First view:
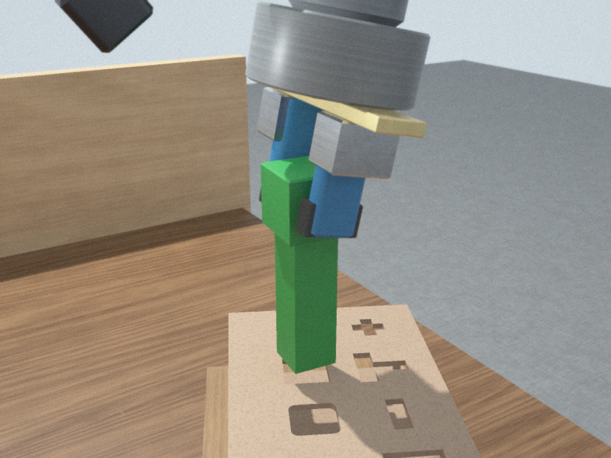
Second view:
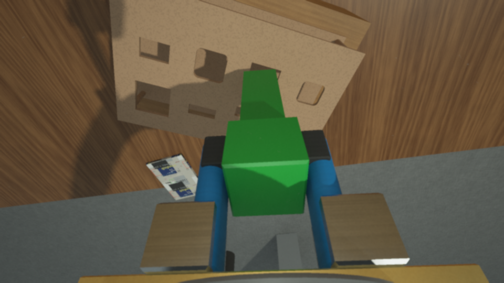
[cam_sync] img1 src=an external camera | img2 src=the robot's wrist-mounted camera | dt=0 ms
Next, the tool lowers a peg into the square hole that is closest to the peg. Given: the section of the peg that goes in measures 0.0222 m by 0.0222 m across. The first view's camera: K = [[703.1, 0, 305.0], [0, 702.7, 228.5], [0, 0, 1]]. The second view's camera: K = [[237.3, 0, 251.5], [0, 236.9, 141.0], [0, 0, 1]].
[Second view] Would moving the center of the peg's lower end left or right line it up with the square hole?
Right
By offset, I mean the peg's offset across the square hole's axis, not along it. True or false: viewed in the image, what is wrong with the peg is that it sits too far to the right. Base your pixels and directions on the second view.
False
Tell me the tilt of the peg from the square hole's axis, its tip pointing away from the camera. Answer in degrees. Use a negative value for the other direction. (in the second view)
0
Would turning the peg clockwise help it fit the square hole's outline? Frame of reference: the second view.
Yes.
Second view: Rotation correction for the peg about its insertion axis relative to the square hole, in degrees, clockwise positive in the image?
+20
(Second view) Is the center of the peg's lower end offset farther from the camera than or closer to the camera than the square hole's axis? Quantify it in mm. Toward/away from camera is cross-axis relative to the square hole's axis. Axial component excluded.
1 mm closer
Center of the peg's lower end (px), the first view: (305, 357)
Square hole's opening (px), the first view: (305, 370)
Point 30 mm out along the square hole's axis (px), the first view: (305, 318)
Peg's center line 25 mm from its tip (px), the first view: (305, 313)
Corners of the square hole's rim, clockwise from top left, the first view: (281, 359), (324, 356), (330, 381), (285, 384)
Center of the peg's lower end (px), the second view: (260, 85)
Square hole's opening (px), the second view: (262, 80)
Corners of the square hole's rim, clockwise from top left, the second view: (251, 62), (281, 70), (271, 97), (243, 90)
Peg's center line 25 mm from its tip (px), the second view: (261, 101)
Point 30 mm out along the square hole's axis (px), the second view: (263, 99)
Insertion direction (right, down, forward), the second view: [0.00, -0.61, 0.79]
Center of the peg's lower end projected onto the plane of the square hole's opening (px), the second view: (260, 80)
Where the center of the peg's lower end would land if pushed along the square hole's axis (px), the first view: (305, 372)
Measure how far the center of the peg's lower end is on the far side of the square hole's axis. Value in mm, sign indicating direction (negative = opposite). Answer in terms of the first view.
-2
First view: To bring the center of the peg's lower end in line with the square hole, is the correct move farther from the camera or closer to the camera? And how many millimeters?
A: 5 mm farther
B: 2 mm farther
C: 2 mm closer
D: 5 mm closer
B
